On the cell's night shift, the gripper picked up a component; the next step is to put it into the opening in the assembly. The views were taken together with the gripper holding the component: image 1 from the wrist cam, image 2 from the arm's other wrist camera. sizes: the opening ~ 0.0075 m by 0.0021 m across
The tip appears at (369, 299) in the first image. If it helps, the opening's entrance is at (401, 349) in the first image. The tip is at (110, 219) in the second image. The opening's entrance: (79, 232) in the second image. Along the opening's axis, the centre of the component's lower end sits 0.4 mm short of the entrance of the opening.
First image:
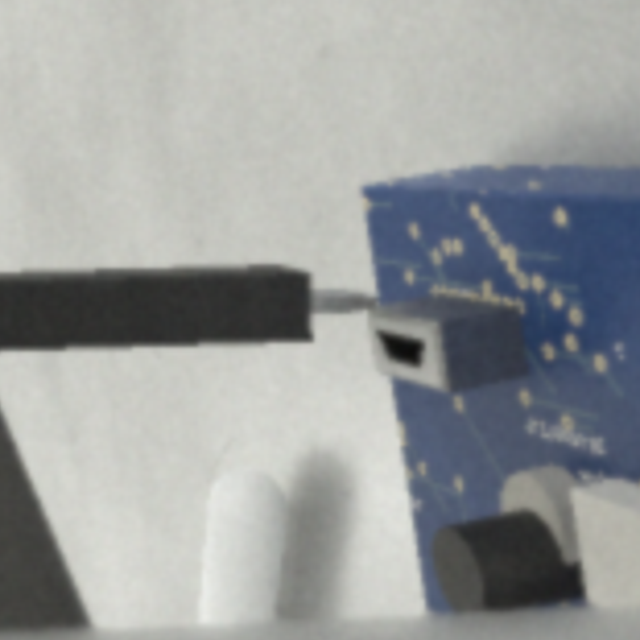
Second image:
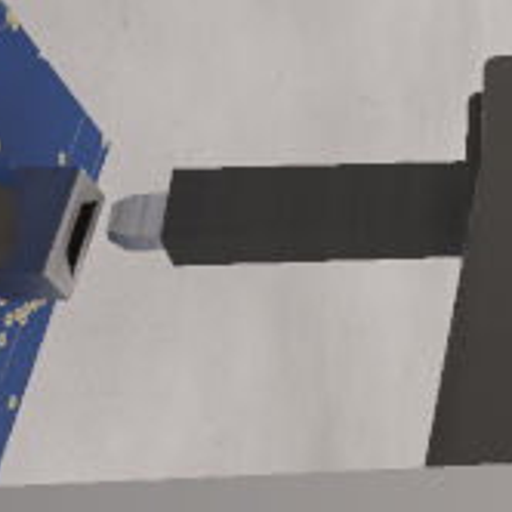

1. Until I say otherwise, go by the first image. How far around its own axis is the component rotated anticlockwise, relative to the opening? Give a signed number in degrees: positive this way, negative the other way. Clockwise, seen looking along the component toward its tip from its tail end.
0
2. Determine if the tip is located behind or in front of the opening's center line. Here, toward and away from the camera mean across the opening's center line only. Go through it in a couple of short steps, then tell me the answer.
The first image: tip at (369, 299), opening at (401, 349)
The second image: tip at (110, 219), opening at (79, 232)
Let g be the gap along the axis, d the offset away from the first image's camera, and s the offset downward in the first image
s ≈ -4.0 mm
In the first image it looks 1.4 mm out along the axis: 0.9 g + 0.44 d + 0.01 s = 1.4
In the second image it looks -1.2 mm across the axis (down is positive): -0.95 d - 0.31 s = -1.2
Solving: g = 0.3 mm, d = 2.6 mm
Answer: Behind
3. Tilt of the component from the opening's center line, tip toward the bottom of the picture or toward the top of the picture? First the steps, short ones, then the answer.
Tip at (369, 299)
20 mm back along its center line: (107, 307)
If it were straight, that would be at (117, 348)
The difference has a component of 42.6 px toward the top of the picture
At about 13.68 px/mm, that's 42.6 / 13.68 = 3.1 mm
Its tail end leans asin(3.1 / 20) = 9° that way, so its tip points toward the bottom of the picture
Answer: Down
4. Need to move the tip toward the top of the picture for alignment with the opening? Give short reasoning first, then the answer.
Tip at (369, 299), opening at (401, 349)
Gap along the axis ≈ 0.4 mm
Pushed straight in, it lands at (373, 299)
Its miss has a component of 54.9 px toward the top of the picture
Scale that way ≈ 13.65 px/mm
Offset = 54.9 / 13.65 = 4.0 mm
Answer: No
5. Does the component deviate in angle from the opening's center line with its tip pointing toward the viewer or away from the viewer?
Toward
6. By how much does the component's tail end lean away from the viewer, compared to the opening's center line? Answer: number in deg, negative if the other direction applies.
5
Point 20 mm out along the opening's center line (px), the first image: (144, 400)
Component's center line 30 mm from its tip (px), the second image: (437, 209)
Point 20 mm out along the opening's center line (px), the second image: (298, 231)
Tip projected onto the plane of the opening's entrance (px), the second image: (106, 219)
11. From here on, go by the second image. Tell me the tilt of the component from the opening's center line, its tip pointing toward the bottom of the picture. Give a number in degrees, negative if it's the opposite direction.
1
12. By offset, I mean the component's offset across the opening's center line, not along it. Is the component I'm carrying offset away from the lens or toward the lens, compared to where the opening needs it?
It's offset away from the lens.
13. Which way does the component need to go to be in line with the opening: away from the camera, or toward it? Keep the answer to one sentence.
It needs to go toward the camera.
